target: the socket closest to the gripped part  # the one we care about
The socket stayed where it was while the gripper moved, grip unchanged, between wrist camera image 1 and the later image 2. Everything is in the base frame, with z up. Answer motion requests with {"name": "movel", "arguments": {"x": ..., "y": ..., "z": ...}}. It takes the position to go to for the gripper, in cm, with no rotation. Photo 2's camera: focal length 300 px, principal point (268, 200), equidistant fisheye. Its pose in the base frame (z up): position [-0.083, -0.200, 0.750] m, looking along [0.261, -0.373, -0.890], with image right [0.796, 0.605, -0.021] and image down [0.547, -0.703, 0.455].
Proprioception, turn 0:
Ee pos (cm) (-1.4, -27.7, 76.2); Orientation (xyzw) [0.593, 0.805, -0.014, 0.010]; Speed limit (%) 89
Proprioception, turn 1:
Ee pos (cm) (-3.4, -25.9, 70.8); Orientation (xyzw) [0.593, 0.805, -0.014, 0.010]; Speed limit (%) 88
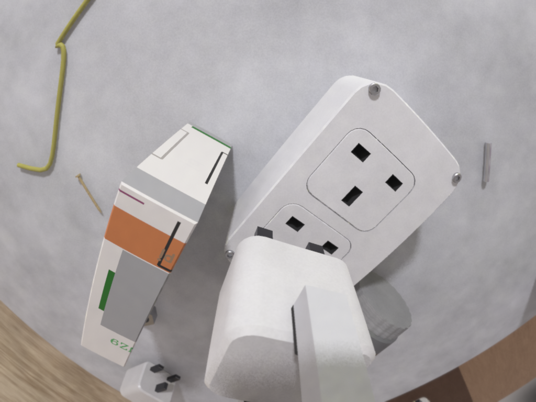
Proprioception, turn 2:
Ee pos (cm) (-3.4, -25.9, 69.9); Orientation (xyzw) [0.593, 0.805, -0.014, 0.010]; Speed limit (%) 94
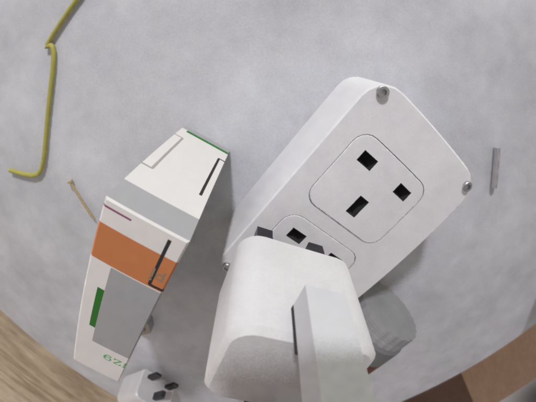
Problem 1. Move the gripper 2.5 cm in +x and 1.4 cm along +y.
{"name": "movel", "arguments": {"x": -0.9, "y": -24.5, "z": 69.9}}
